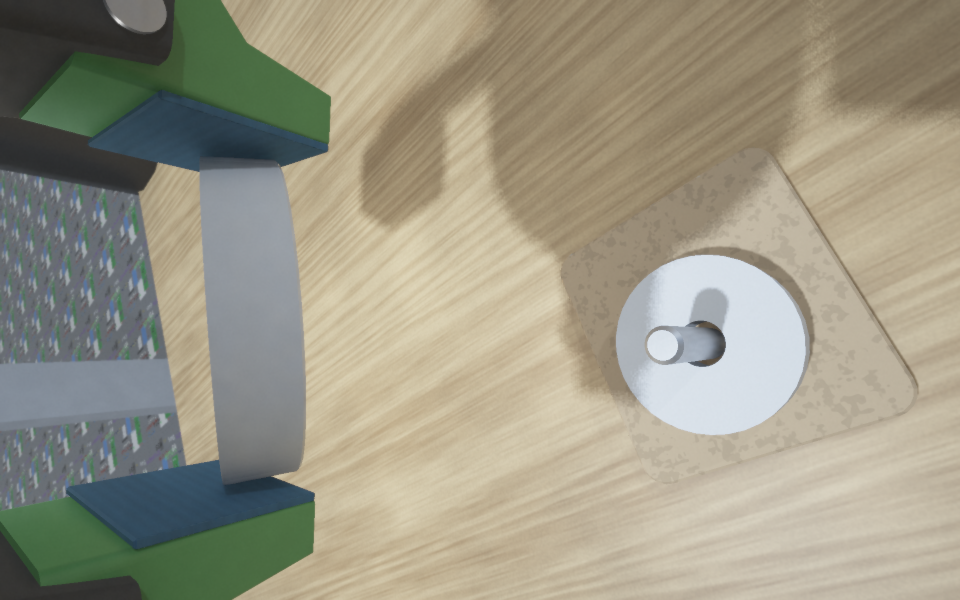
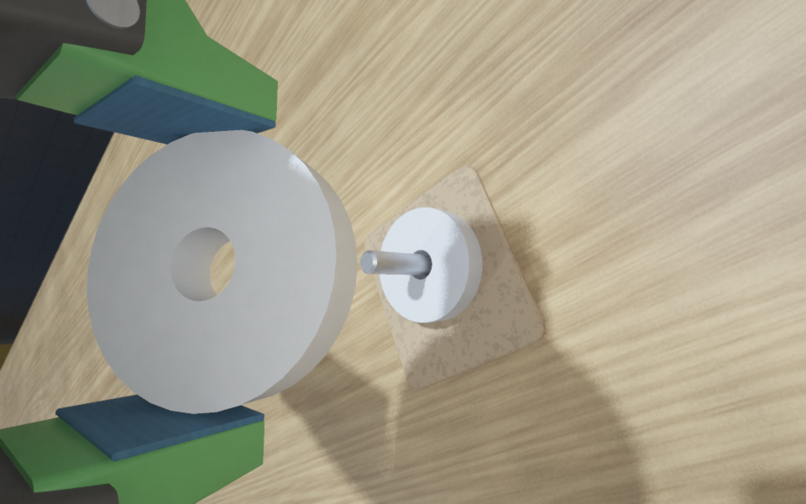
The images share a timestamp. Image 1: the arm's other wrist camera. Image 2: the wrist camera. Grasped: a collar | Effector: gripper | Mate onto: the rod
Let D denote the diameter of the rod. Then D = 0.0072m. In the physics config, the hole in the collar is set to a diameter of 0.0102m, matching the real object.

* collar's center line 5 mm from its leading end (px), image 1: (241, 318)
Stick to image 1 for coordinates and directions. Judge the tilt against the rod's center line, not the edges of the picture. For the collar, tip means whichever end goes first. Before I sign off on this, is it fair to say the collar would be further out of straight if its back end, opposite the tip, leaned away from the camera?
Yes
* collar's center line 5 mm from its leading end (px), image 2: (217, 266)
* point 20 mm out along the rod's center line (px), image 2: (311, 259)
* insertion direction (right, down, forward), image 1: [0.61, 0.05, 0.79]
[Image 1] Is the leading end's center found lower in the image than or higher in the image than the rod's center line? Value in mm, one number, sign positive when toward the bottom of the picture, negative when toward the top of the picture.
-4.0
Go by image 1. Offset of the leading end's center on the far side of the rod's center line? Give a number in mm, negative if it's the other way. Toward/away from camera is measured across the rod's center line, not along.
30.2
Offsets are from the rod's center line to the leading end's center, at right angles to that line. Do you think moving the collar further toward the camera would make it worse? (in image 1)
No
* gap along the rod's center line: 56.7 mm
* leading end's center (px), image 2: (238, 270)
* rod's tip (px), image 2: (366, 262)
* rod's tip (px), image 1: (662, 345)
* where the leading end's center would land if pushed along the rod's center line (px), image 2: (449, 275)
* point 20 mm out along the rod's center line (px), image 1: (618, 347)
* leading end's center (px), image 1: (284, 315)
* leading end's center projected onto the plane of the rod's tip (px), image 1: (521, 323)
